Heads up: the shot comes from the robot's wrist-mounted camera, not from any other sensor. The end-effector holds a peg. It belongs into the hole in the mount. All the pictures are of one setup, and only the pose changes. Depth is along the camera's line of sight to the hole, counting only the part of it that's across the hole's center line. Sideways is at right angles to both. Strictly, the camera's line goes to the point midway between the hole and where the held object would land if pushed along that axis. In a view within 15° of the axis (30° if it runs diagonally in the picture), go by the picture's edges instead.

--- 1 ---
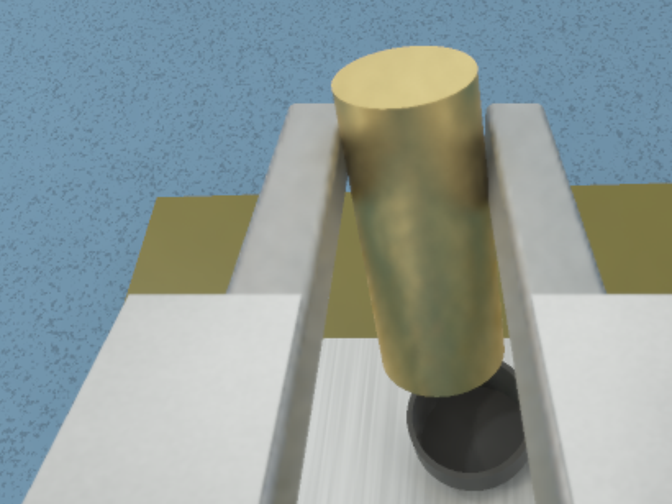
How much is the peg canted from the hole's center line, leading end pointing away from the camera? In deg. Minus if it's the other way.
-21
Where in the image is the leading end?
x=443, y=351

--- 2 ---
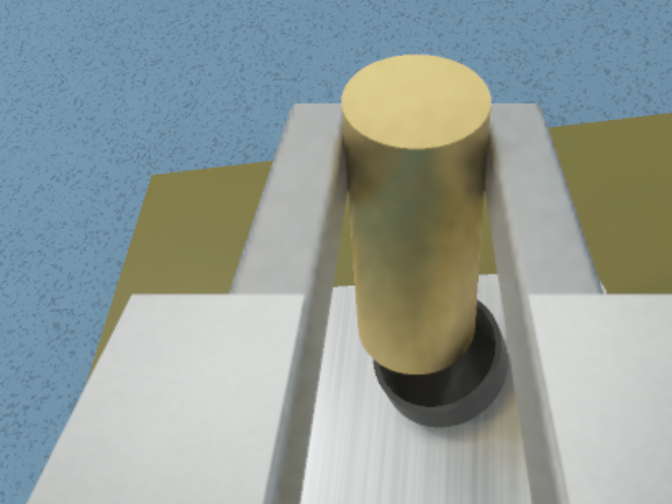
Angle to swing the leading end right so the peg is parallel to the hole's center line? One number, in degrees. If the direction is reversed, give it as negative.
+17
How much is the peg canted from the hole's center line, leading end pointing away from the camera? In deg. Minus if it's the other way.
-2
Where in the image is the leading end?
x=416, y=323

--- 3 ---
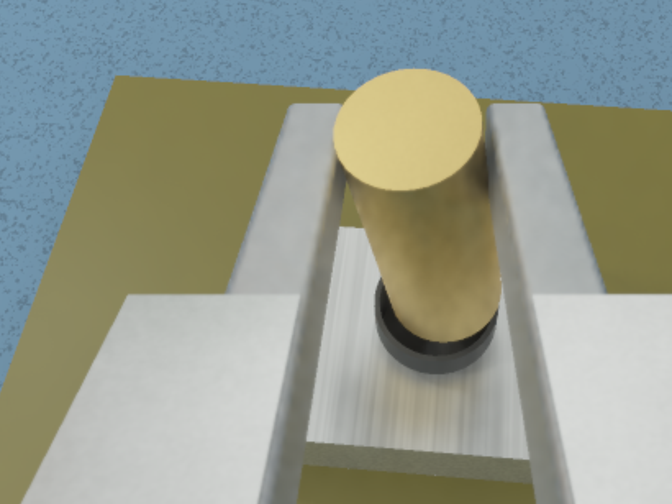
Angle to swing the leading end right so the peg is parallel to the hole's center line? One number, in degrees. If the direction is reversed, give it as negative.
-8
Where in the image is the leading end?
x=445, y=288

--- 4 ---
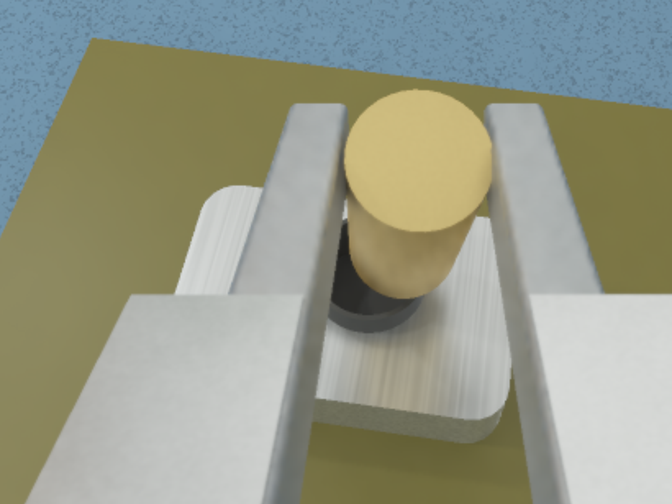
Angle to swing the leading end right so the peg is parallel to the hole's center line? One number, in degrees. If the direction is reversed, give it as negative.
+1
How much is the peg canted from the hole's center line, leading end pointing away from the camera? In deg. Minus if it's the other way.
+14
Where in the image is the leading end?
x=403, y=244

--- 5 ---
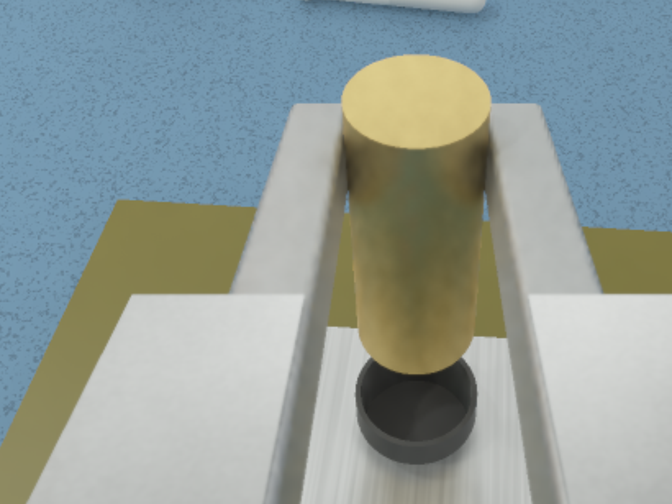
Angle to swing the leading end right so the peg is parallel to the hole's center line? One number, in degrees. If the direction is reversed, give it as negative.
0
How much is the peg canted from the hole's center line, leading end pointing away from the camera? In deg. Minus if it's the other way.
0
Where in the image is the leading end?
x=416, y=323

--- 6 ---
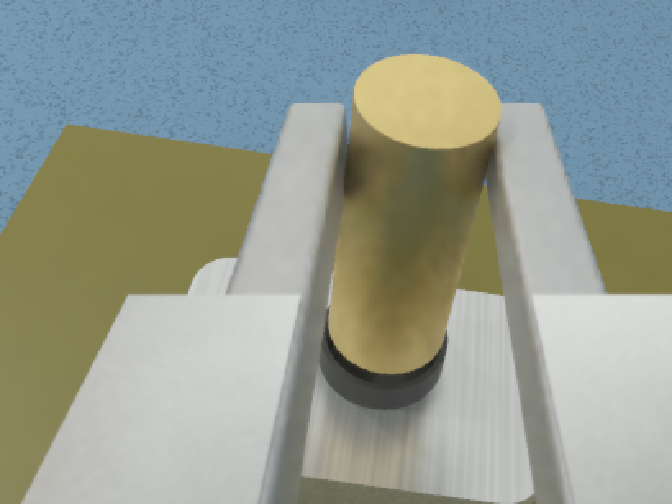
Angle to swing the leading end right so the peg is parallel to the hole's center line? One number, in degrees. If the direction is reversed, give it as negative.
+1
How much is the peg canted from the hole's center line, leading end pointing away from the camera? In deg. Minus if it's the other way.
0
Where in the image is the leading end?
x=387, y=323

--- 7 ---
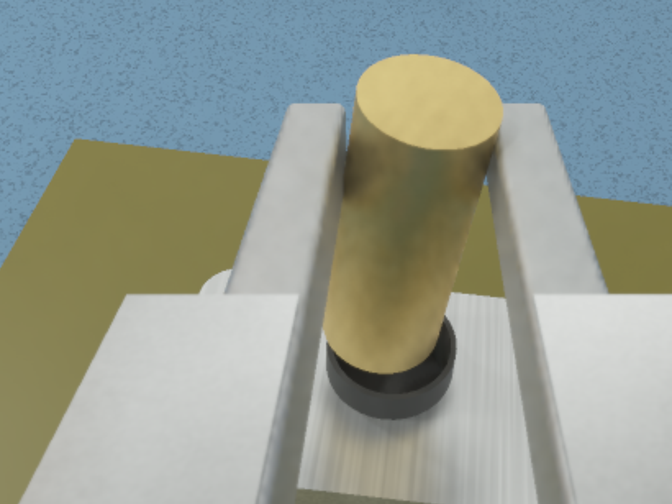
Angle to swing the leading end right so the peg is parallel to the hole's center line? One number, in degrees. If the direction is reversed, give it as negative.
+5
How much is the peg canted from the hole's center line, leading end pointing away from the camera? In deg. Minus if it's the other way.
0
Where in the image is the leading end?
x=380, y=322

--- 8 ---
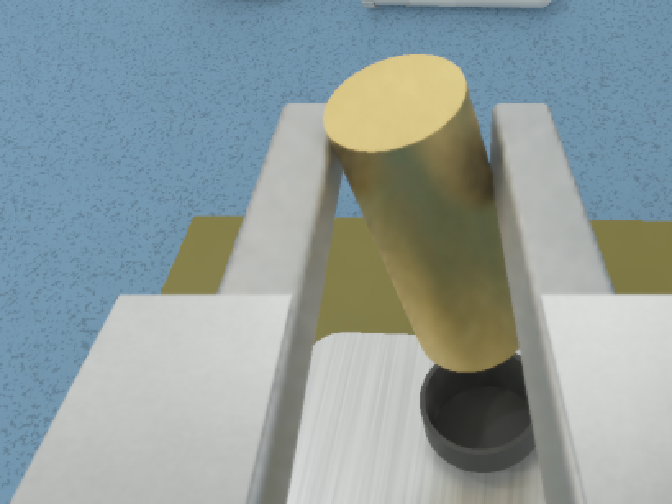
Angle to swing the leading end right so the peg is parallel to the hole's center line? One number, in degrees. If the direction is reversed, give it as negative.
-8
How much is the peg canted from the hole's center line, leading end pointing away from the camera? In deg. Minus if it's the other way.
-1
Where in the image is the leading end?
x=474, y=321
